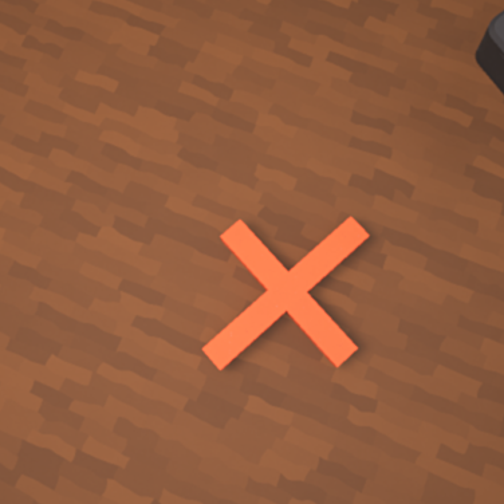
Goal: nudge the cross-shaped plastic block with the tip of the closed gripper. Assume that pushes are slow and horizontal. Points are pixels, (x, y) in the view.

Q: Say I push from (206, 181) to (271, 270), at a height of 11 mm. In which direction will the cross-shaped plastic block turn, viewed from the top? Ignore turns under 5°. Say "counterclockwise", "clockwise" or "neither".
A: neither
